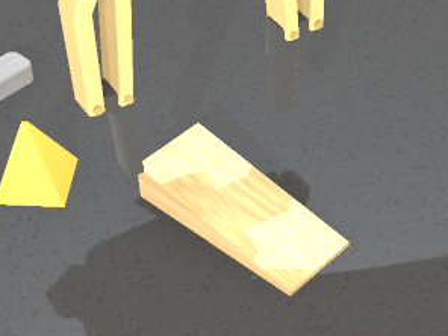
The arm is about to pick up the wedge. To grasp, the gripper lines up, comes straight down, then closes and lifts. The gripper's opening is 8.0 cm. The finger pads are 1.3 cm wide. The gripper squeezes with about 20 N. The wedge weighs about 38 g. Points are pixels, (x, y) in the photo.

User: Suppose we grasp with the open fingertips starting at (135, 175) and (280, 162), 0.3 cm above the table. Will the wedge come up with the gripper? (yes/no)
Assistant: no
